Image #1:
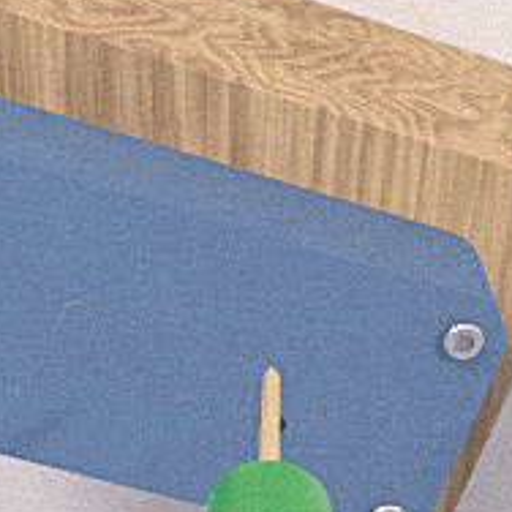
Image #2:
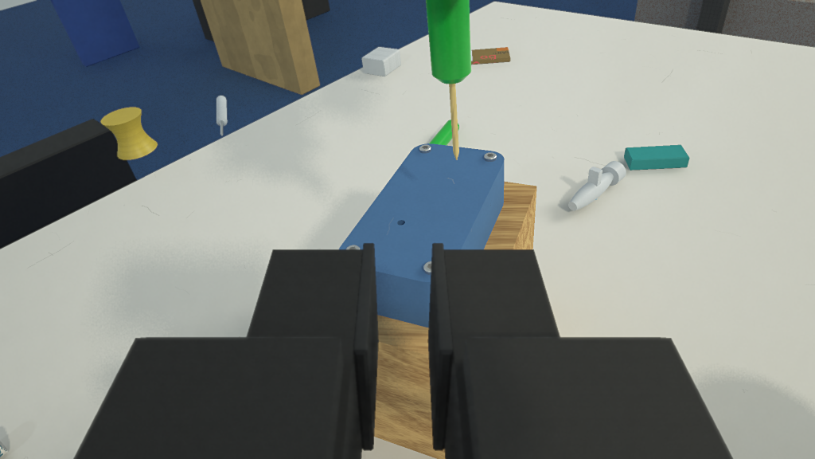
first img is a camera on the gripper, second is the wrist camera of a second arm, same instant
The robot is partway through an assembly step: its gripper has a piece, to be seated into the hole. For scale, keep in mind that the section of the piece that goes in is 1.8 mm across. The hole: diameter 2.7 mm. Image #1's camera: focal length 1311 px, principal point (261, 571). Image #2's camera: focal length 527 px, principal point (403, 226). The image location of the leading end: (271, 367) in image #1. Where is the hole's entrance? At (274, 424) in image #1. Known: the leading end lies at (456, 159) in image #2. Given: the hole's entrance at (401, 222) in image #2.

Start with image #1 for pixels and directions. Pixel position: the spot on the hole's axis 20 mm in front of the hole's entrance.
(276, 510)
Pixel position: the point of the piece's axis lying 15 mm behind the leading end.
(269, 440)
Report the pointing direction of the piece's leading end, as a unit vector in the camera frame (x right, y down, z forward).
[0.02, -0.58, 0.81]
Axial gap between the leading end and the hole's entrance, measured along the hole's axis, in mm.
23 mm
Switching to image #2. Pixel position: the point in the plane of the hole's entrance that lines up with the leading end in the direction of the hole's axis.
(459, 220)
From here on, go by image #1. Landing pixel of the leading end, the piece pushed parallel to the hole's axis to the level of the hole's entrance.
(270, 277)
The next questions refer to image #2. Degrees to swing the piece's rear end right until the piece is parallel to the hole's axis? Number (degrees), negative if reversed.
0
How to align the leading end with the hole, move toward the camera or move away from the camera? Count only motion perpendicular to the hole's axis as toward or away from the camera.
Away
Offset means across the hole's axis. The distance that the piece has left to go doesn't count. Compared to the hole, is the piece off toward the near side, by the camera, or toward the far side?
Toward the near side, 2 mm.
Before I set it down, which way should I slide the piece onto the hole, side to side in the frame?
Left
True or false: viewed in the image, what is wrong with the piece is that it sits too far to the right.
True
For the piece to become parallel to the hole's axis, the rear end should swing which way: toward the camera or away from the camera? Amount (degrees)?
1 degree toward
